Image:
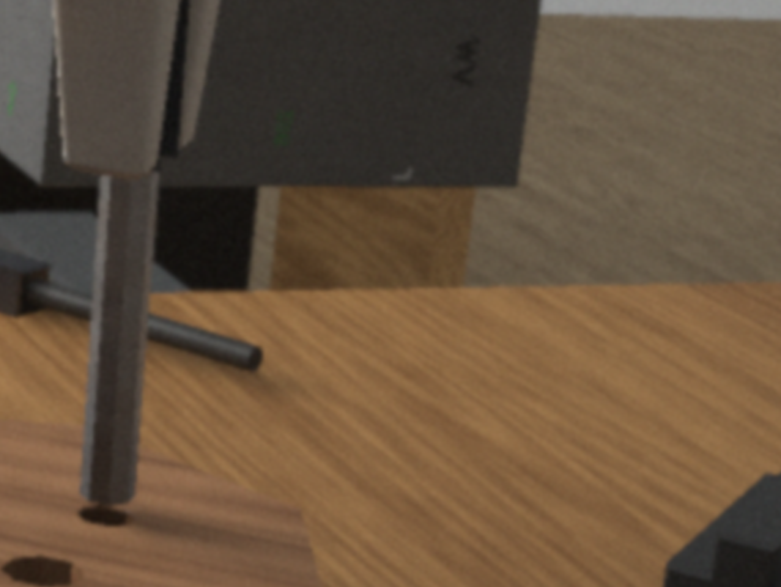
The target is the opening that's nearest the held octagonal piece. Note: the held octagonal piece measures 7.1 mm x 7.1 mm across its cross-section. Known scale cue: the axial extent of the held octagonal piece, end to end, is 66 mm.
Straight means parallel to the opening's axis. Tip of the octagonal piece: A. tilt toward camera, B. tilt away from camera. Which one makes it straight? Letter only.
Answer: A
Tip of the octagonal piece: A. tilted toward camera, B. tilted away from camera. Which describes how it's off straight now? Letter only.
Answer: B
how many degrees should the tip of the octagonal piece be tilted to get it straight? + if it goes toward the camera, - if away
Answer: +2°
